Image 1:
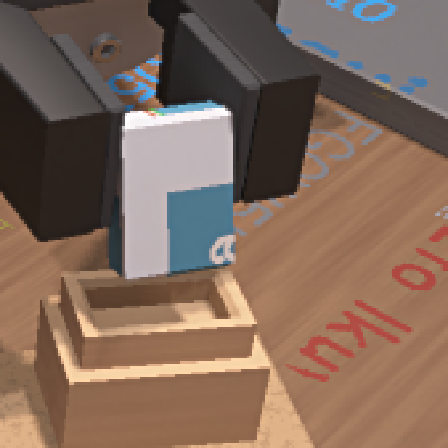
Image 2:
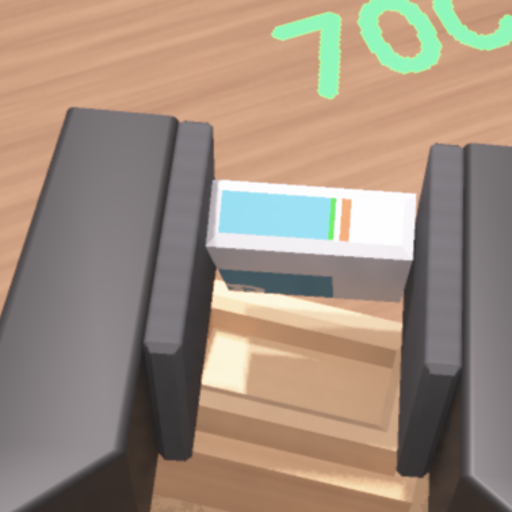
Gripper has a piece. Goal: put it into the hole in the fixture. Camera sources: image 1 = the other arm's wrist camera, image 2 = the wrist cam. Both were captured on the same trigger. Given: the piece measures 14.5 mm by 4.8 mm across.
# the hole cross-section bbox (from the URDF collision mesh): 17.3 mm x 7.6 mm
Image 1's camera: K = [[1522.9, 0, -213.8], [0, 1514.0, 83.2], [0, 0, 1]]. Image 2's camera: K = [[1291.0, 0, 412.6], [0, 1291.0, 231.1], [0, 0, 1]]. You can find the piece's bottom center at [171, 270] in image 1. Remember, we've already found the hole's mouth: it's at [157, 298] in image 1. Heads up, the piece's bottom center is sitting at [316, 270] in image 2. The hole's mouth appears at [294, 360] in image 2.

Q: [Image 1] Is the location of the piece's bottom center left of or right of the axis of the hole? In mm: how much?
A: right, 1.2 mm
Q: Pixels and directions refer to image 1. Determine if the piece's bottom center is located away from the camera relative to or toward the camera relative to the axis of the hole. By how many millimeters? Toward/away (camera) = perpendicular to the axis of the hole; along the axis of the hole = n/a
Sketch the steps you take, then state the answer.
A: Image 1: bottom at [171, 270], hole at [157, 298]
Image 2: bottom at [316, 270], hole at [294, 360]
Let g be the gap along the axis, d the offset away from image 1's camera, and s the offset to the right in image 1
s ≈ 1.2 mm
In image 1 it looks 3.6 mm out along the axis: 0.76 g + 0.65 d = 3.6
In image 2 it looks 7.7 mm out along the axis: 0.45 g - 0.76 d + 0.48 s = 7.7
Solving: g = 8.5 mm, d = -4.4 mm
Final answer: toward, 4.4 mm
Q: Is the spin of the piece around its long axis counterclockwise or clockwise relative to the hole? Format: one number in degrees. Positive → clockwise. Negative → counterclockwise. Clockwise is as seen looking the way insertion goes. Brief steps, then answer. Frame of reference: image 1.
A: Across its bottom, its midline runs from [123, 278] to [218, 263]
Matched to the hole, that would run from [120, 275] to [221, 266]
So it's rolled about 10° counterclockwise
Final answer: -10
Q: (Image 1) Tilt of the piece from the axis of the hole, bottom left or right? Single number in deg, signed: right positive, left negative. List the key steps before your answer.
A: Bottom at [171, 270]
20 mm back along its center line: [168, 115]
If it were straight, that would be at [190, 139]
The difference has a component of 25.7 px left
At about 8.74 px/mm, that's 25.7 / 8.74 = 2.9 mm
Its top leans asin(2.9 / 20) = 8° that way, so its bottom points right
Final answer: 8
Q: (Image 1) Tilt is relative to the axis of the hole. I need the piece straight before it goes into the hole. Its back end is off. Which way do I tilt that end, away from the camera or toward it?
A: Toward the camera.
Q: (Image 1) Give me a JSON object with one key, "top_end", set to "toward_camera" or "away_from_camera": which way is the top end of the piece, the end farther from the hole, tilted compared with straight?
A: {"top_end": "away_from_camera"}
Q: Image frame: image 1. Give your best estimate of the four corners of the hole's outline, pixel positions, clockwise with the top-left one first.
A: [84, 283], [213, 274], [232, 313], [98, 323]
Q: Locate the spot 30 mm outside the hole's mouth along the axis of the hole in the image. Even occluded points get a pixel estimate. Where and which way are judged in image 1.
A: [185, 107]
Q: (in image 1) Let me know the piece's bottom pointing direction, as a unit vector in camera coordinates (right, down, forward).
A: [0.07, 0.97, 0.23]
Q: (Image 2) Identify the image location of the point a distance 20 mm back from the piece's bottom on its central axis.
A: [311, 219]
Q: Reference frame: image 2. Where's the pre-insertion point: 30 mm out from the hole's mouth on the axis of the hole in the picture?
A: [307, 167]
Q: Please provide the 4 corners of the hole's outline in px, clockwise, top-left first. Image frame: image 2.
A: [211, 302], [397, 345], [379, 421], [187, 376]
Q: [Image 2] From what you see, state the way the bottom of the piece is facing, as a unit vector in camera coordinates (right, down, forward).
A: [-0.05, 0.21, 0.98]
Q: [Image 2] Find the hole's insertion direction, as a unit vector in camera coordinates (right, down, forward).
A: [-0.11, 0.53, 0.84]
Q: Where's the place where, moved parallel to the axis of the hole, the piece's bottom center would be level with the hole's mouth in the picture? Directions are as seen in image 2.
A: [312, 318]
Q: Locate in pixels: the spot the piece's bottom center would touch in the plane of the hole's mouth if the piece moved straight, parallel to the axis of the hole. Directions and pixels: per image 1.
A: [163, 322]
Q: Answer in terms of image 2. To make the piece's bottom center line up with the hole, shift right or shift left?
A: left
